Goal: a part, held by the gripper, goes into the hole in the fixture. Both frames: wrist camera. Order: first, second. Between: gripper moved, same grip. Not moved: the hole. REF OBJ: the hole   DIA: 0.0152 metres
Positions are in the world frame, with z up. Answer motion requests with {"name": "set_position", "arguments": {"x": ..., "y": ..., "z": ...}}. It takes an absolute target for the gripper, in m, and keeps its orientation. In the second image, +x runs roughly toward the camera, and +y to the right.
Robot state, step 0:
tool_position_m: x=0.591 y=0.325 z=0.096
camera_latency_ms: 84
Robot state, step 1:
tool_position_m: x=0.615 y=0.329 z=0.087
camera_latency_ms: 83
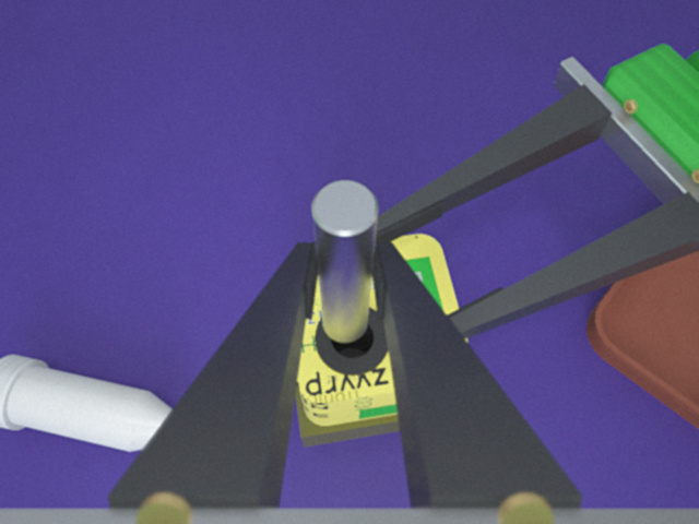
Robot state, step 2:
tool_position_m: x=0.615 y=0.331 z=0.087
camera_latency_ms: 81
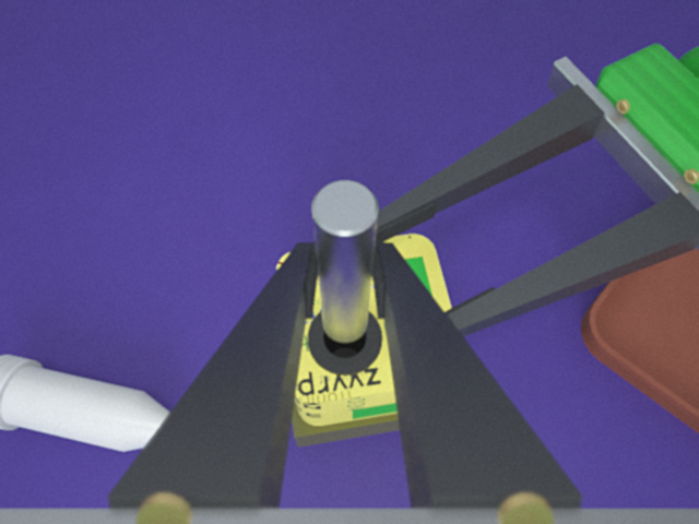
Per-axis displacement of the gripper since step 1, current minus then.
x=0.000 y=0.002 z=0.000
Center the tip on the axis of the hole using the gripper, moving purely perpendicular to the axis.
{"name": "set_position", "arguments": {"x": 0.616, "y": 0.331, "z": 0.087}}
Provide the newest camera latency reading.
81 ms
